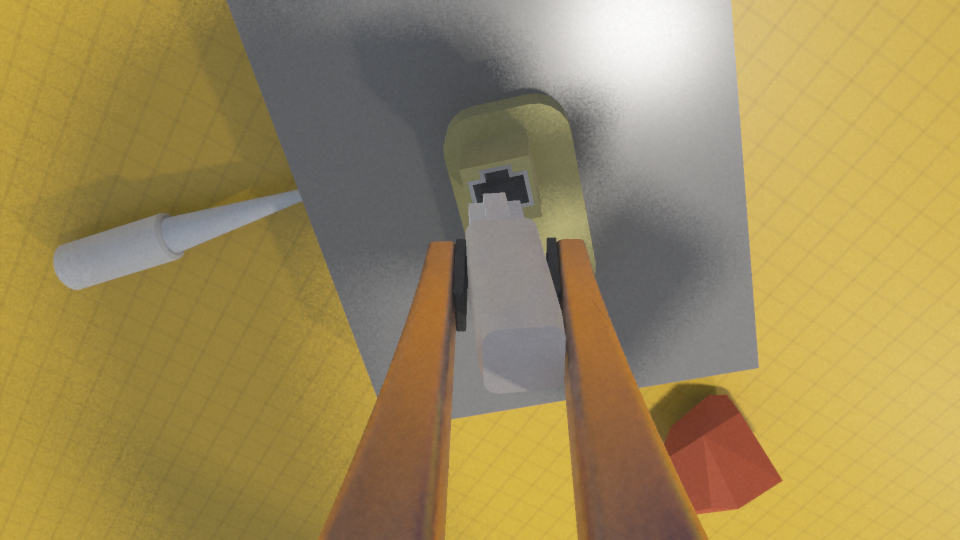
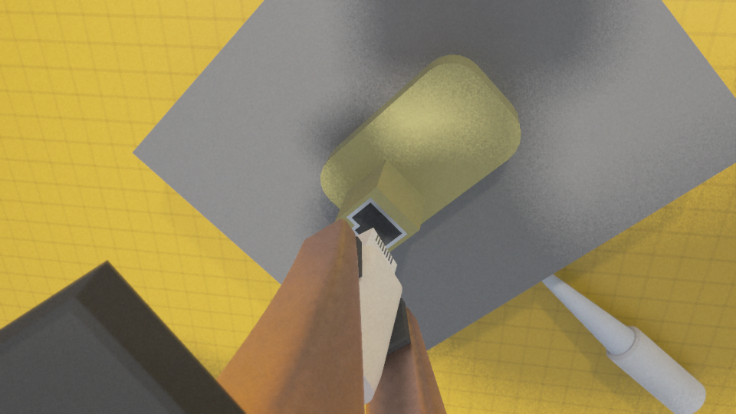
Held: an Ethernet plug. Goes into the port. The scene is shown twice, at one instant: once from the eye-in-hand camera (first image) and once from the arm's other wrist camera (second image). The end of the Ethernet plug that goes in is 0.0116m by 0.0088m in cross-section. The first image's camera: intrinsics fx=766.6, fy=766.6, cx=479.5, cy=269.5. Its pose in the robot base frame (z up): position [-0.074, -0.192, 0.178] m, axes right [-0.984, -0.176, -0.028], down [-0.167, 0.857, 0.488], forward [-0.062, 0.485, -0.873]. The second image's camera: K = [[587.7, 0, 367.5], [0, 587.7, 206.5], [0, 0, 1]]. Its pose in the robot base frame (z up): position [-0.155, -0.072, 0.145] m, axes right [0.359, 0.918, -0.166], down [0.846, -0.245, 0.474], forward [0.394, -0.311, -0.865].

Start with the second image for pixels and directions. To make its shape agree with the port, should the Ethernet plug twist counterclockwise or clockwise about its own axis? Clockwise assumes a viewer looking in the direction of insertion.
Counterclockwise
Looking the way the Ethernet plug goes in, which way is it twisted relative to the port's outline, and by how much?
Clockwise, 12°
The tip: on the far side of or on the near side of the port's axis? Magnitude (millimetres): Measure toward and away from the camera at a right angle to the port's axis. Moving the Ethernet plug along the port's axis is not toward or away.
0.8 mm to the far side
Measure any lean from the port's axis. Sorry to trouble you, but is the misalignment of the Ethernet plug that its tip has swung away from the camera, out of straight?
Yes
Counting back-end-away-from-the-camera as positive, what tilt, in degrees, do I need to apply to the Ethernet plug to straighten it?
7 degrees
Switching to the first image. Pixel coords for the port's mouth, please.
[501, 193]
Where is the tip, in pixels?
[494, 214]
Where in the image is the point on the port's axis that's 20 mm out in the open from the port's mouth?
[500, 230]
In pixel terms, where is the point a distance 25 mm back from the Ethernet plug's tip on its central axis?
[506, 274]
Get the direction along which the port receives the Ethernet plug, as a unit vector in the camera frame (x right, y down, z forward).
[0.03, -0.49, 0.87]
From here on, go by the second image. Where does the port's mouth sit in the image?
[376, 225]
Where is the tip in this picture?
[374, 251]
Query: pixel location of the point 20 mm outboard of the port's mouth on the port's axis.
[364, 267]
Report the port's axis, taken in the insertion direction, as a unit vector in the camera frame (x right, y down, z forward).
[0.17, -0.47, 0.86]
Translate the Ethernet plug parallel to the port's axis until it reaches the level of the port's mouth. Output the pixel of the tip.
[380, 229]
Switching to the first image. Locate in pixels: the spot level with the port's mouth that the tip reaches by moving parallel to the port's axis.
[494, 194]
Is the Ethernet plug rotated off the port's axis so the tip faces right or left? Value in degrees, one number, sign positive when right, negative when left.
-6
